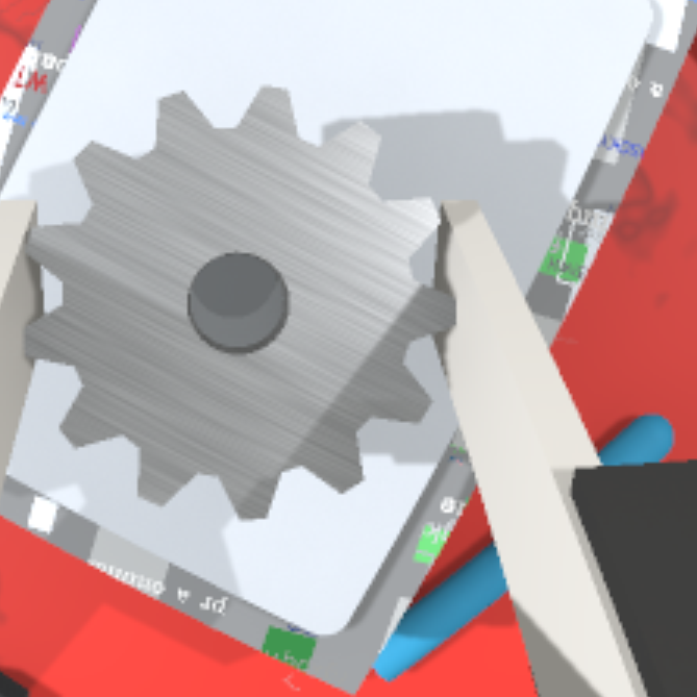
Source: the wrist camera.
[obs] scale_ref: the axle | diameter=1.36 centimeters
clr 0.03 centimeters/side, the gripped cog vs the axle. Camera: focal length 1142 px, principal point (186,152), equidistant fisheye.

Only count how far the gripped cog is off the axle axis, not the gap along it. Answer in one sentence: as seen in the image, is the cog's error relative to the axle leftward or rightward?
Its error is rightward.
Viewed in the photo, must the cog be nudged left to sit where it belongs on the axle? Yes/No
Yes
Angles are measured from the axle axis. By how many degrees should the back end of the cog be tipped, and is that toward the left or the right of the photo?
4.7°, toward the left.
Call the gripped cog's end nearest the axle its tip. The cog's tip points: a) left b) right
a
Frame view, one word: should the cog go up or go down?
up
